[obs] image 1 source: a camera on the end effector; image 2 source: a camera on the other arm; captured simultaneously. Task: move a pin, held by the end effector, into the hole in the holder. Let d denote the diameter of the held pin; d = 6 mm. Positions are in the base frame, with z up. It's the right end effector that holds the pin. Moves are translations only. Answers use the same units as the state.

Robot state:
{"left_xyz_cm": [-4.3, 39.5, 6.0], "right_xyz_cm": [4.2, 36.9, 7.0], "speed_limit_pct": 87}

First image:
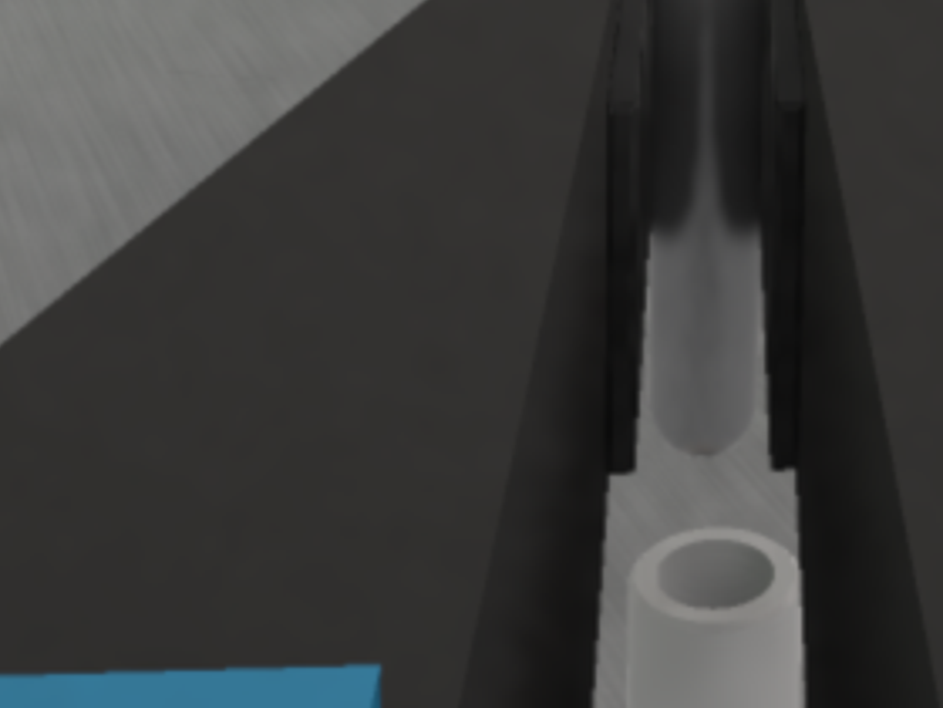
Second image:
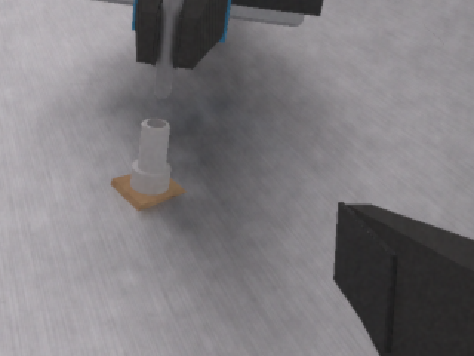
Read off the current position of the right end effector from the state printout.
[4.2, 36.9, 7.0]
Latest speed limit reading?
87%
